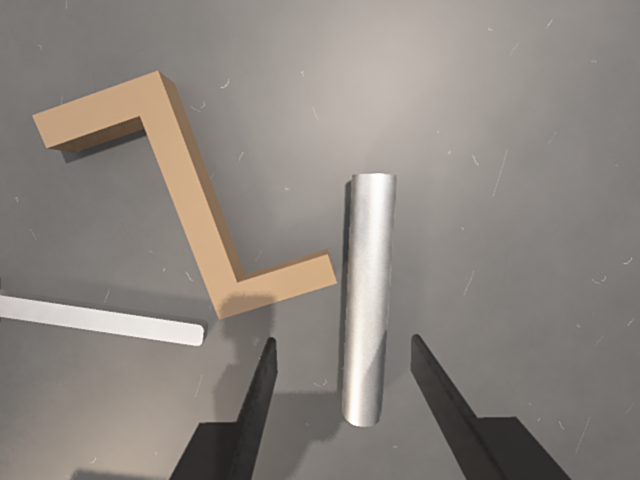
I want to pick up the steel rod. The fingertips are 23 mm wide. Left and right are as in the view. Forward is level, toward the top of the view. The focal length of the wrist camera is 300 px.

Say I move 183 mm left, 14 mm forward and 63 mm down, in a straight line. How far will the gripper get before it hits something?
About 117 mm

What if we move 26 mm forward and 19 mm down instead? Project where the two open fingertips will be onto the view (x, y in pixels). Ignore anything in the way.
[281, 297] and [403, 295]

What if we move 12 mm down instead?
[280, 345] and [404, 342]
